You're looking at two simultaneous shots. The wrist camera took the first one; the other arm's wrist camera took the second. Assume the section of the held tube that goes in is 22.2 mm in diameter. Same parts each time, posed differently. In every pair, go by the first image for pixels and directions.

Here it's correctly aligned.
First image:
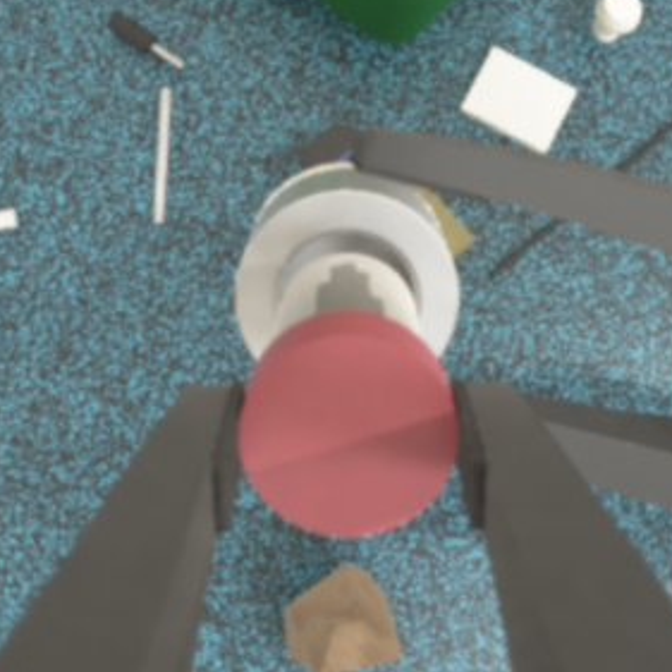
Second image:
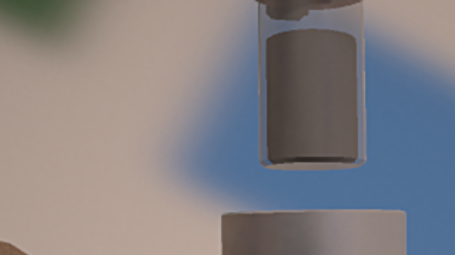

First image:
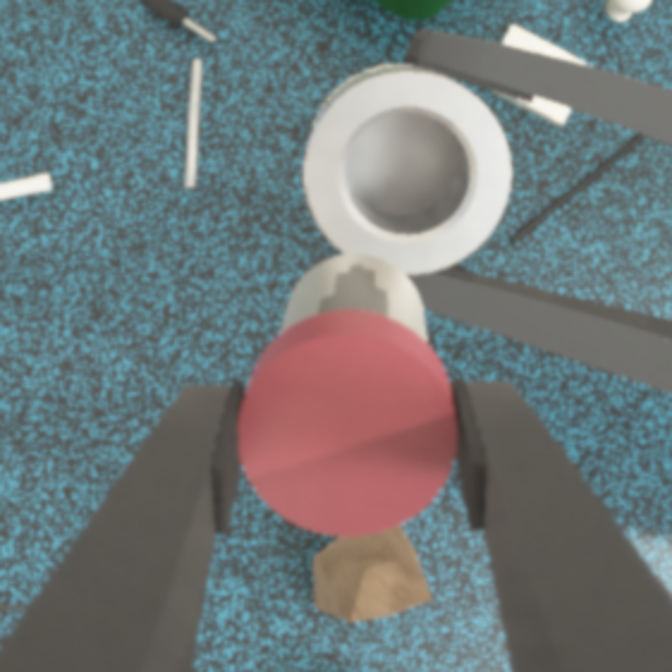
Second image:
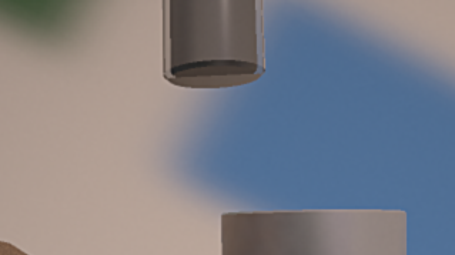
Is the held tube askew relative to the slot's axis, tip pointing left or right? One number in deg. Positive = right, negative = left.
2

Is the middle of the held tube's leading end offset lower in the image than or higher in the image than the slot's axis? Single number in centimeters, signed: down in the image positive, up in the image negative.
1.88
